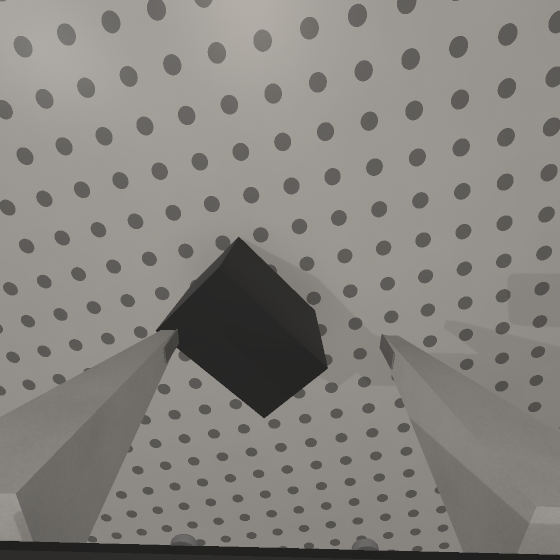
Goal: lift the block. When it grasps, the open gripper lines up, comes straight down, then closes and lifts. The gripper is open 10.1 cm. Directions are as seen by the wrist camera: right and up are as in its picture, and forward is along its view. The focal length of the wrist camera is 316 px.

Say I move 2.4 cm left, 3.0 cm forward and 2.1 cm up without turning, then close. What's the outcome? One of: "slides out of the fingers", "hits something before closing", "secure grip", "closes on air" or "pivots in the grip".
slides out of the fingers

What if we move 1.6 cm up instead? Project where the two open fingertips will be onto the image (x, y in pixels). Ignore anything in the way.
(178, 303) and (380, 308)

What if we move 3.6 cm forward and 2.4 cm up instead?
(197, 285) and (361, 289)

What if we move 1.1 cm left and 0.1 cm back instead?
(155, 336) and (358, 341)

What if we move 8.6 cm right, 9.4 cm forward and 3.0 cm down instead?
(323, 353) and (450, 356)
